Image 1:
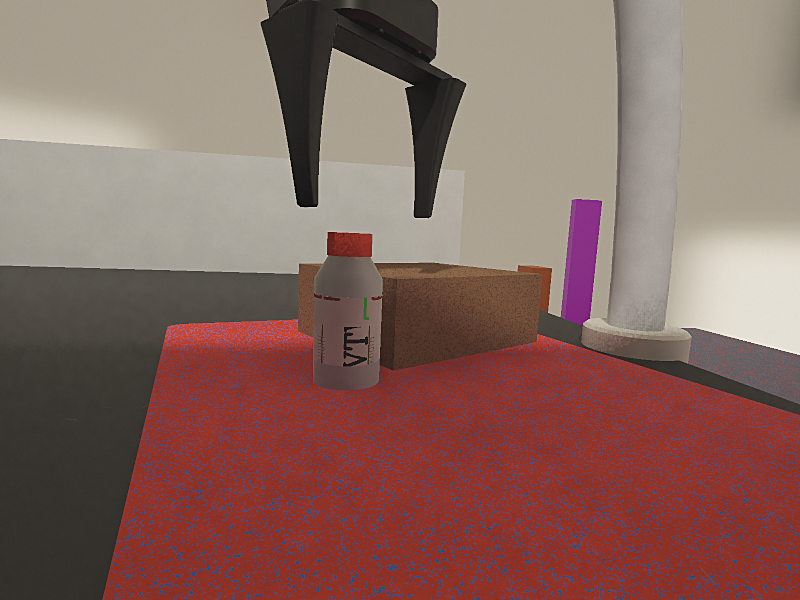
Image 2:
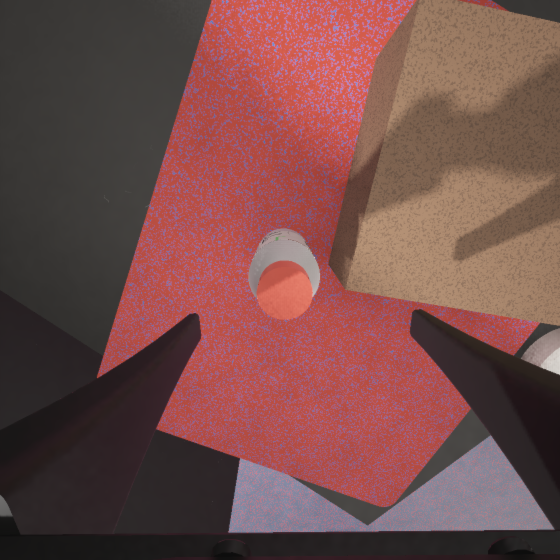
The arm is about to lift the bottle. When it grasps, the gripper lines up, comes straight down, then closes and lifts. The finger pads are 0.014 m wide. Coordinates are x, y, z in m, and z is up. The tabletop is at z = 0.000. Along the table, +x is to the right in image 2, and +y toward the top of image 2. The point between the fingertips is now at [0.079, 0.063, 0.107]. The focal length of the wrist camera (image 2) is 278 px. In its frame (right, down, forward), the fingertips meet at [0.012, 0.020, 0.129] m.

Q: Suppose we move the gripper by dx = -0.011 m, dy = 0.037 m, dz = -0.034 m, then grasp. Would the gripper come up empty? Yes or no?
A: Yes

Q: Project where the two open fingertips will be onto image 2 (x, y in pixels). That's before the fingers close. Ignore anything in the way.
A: [192, 236] and [372, 232]

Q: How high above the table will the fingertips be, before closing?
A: 0.073 m

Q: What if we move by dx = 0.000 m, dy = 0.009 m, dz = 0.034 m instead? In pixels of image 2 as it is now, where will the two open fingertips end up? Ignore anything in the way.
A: [170, 347] and [459, 342]

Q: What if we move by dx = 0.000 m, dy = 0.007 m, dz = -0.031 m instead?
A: [214, 289] and [387, 286]
